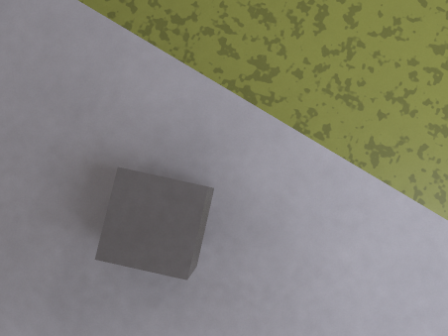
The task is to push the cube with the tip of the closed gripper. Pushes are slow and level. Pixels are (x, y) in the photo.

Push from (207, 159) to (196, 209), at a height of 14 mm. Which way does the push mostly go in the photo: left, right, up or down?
down

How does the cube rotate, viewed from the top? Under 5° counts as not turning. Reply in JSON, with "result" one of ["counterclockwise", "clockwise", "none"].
{"result": "clockwise"}
